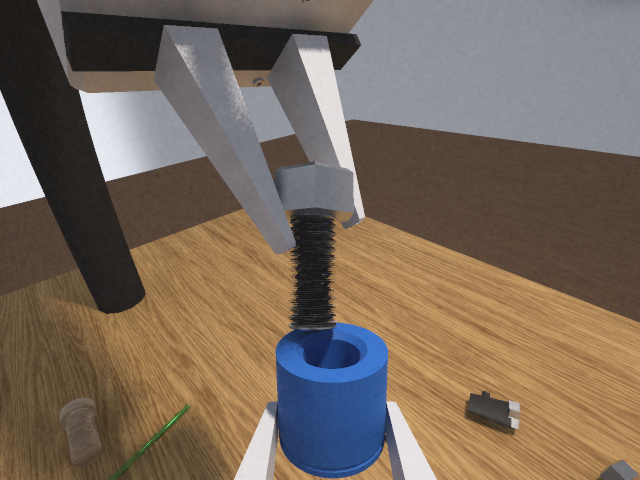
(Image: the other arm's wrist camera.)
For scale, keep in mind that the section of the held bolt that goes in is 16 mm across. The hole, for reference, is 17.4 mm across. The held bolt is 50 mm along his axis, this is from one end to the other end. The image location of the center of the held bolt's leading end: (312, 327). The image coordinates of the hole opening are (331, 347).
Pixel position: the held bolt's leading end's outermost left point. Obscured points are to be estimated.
(290, 327)

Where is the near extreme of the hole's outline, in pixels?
(332, 364)

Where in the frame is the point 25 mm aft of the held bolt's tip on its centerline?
(313, 249)

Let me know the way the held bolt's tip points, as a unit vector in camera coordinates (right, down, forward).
[0.00, 0.99, -0.13]

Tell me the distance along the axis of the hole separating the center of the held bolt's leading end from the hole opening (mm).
2.7

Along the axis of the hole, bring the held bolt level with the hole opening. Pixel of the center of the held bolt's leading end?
(312, 335)

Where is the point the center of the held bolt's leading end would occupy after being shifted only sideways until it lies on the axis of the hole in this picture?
(331, 339)

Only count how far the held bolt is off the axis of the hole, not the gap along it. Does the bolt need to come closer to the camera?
Yes.

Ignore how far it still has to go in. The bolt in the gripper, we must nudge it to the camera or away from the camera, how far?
To the camera, 7.6 mm.

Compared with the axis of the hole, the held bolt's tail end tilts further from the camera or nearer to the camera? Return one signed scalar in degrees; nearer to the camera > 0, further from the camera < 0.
-20

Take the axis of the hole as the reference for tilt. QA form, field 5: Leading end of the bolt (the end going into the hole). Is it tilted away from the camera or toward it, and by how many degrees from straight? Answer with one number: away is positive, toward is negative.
-20°
